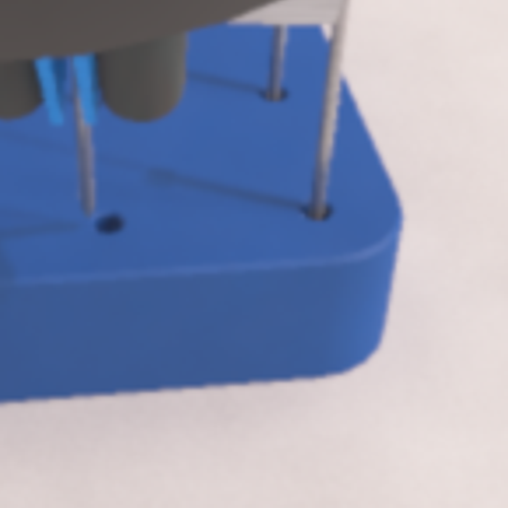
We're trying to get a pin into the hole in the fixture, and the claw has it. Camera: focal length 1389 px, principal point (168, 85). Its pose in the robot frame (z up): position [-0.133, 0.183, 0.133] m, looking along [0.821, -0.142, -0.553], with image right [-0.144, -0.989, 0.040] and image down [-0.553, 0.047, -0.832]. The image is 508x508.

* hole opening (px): (108, 222)
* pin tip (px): (88, 218)
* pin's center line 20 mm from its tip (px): (82, 124)
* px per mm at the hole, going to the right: 7.6
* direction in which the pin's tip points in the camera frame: [-0.01, 0.64, 0.77]
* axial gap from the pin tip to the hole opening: 1.3 mm
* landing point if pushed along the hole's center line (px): (88, 225)
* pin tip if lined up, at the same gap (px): (108, 214)

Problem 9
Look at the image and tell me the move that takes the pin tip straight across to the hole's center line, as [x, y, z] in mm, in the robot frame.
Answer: [0.5, -2.7, 0.0]

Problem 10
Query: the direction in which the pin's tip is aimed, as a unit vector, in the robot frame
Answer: [0.28, -0.07, -0.96]

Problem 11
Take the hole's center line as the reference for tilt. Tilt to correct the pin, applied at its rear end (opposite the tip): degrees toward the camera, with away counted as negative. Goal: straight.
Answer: -17°

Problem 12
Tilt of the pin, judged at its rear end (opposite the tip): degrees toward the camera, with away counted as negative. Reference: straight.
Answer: 17°

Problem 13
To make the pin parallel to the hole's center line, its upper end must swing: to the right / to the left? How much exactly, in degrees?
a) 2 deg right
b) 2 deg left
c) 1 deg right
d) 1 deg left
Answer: a

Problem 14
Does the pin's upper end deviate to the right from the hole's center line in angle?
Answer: no

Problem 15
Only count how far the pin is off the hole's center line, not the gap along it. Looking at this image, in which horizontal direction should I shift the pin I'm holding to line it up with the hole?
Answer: To the right.
